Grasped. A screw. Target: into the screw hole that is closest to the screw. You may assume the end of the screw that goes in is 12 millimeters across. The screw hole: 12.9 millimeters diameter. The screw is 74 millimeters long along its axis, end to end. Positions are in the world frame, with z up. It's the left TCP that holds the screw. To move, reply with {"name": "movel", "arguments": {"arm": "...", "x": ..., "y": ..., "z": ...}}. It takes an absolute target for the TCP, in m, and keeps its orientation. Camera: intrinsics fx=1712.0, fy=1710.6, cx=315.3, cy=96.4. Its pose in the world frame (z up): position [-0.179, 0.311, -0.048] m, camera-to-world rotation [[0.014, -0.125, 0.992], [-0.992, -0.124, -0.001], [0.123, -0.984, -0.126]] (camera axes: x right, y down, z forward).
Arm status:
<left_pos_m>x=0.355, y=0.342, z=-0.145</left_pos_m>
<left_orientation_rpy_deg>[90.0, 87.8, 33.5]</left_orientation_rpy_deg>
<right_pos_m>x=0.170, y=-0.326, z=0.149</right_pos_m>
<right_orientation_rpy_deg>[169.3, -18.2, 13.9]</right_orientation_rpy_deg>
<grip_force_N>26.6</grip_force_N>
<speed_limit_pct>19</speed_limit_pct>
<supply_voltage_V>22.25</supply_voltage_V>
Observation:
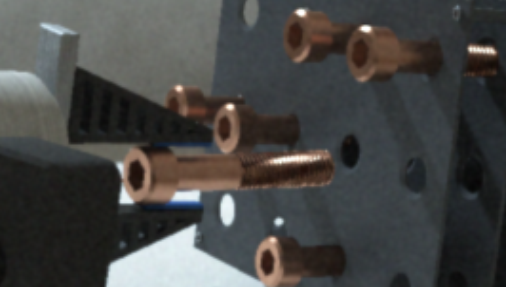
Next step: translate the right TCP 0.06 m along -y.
{"name": "movel", "arguments": {"arm": "right", "x": 0.170, "y": -0.386, "z": 0.149}}
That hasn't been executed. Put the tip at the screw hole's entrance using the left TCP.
{"name": "movel", "arguments": {"arm": "left", "x": 0.377, "y": 0.311, "z": -0.147}}
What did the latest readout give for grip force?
26.6 N
